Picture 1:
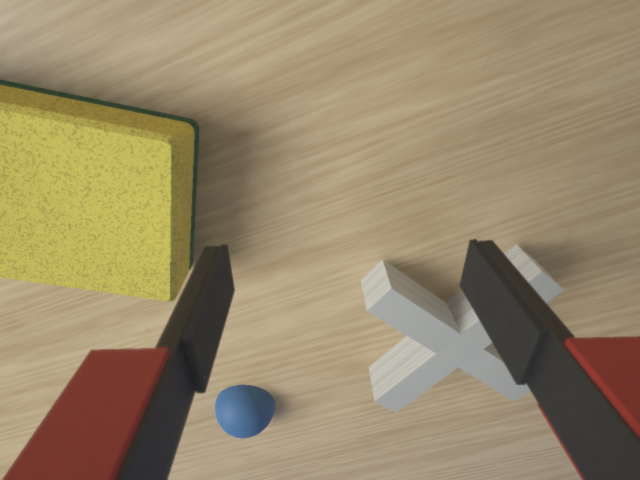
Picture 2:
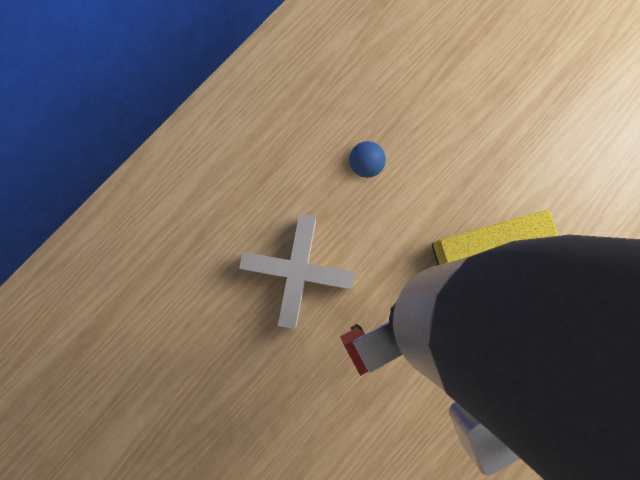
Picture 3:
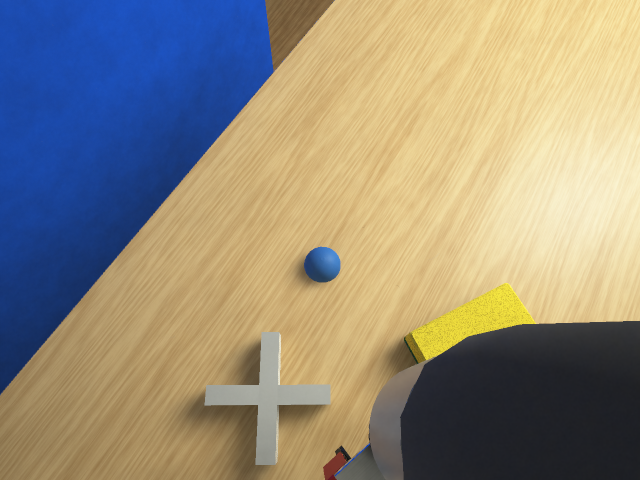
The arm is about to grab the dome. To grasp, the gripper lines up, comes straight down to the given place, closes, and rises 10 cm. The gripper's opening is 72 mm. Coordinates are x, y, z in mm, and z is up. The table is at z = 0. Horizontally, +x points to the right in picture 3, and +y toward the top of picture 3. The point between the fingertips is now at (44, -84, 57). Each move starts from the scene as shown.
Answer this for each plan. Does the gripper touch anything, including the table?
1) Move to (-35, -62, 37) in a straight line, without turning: No
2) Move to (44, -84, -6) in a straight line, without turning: Yes
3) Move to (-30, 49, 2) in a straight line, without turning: Yes
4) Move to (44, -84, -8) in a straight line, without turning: Yes
